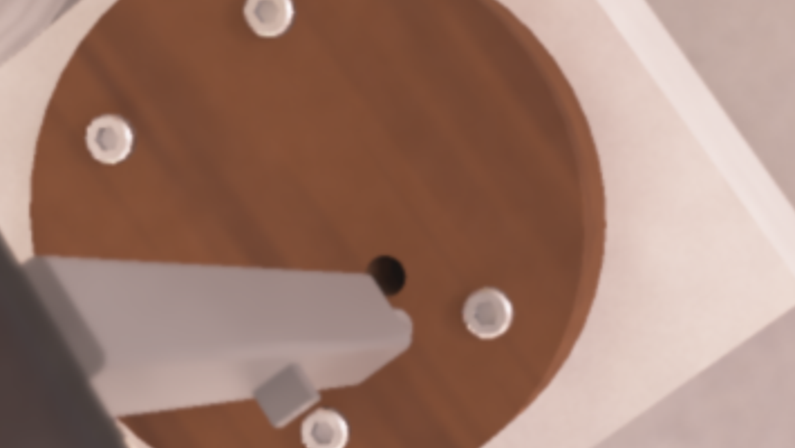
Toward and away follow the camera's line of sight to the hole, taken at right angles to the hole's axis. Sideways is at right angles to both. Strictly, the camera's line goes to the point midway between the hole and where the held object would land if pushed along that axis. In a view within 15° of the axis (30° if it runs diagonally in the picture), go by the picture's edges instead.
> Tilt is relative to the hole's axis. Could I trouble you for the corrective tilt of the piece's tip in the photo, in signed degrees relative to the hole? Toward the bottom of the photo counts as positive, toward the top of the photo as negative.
-8°
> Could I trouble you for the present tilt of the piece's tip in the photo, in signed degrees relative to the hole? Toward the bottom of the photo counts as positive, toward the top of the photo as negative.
+8°
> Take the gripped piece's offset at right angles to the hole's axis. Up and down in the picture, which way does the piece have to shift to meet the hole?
Up
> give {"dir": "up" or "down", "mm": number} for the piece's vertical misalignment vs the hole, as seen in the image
{"dir": "down", "mm": 4.9}
